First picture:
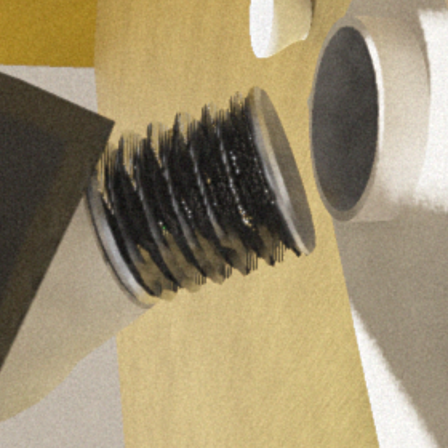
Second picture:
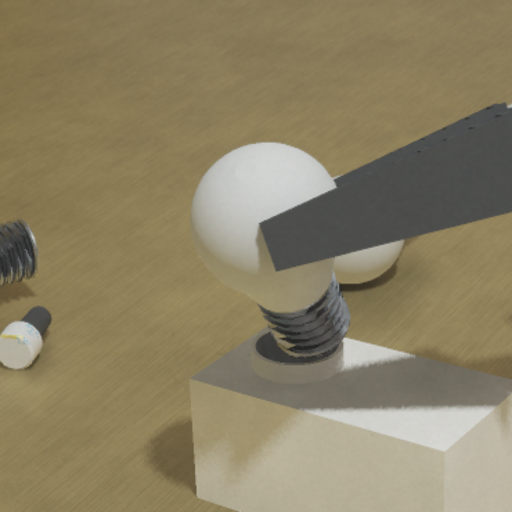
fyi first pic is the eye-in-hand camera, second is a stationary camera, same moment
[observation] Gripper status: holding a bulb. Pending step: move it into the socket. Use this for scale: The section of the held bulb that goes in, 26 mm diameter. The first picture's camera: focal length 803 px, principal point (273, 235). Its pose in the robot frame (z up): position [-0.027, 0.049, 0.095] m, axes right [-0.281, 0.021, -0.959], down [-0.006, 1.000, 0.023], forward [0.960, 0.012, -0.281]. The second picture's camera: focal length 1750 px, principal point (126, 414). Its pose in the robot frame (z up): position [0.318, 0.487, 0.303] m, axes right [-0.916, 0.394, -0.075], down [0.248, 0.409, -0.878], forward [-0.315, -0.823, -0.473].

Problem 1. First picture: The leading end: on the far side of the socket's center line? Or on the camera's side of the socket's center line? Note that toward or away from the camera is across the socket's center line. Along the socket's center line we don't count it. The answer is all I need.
Camera's side
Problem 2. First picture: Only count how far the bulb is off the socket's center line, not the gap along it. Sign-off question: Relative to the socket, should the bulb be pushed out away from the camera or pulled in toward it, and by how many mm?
Out away from the camera, 2.6 mm
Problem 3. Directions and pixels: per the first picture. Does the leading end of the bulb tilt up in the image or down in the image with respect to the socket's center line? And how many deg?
Up, 19.2°
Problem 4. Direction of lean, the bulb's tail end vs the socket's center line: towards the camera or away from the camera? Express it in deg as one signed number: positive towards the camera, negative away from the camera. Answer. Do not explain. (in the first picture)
-23.7
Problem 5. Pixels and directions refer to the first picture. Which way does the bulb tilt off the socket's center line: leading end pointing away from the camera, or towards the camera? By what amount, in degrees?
Towards, 23.7°
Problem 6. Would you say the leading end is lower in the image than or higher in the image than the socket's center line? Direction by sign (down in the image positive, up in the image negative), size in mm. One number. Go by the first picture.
+7.0
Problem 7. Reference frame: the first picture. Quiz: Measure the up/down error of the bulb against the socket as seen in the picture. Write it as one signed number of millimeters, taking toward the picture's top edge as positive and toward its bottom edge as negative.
-7.0 mm
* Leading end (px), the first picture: (289, 168)
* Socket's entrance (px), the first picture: (341, 120)
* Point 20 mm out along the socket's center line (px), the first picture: (208, 117)
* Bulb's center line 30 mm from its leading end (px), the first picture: (98, 232)
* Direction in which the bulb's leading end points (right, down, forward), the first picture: [0.94, -0.31, -0.16]
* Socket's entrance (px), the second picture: (297, 344)
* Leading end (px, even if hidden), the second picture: (312, 326)
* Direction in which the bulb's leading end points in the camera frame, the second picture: [0.33, 0.54, 0.78]
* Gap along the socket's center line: 8.8 mm
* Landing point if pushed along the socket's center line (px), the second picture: (312, 351)
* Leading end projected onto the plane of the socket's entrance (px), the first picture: (347, 168)
